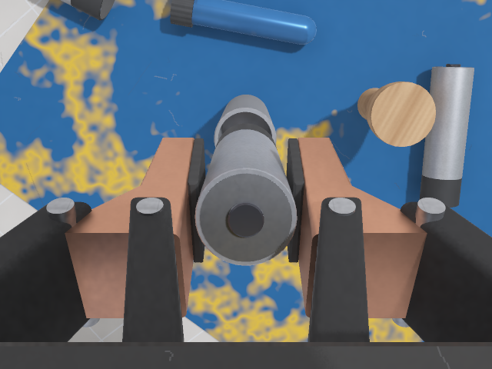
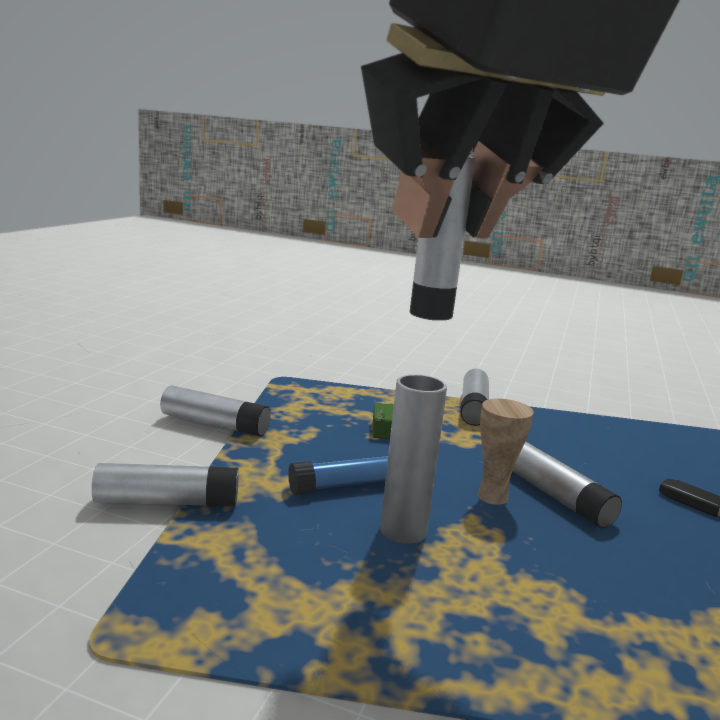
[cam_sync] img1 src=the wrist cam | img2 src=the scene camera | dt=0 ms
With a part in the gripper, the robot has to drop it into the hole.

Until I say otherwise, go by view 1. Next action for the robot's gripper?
It's lined up and straight, so push it straight in.
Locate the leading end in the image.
(246, 153)
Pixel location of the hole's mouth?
(245, 139)
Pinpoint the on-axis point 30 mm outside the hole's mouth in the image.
(244, 153)
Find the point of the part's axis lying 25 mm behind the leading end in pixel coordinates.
(246, 171)
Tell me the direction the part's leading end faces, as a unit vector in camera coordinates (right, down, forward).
[0.00, -0.23, 0.97]
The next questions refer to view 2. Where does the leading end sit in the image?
(430, 315)
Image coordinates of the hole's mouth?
(421, 382)
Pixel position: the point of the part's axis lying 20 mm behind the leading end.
(437, 268)
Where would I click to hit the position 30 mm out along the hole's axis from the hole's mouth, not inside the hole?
(430, 316)
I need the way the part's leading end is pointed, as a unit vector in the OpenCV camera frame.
[-0.09, 0.94, 0.32]
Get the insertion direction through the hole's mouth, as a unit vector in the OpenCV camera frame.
[-0.09, 0.94, 0.32]
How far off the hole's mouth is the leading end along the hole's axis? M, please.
0.030 m
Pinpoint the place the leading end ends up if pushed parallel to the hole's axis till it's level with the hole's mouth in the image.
(422, 382)
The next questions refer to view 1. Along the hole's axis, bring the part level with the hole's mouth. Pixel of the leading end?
(246, 139)
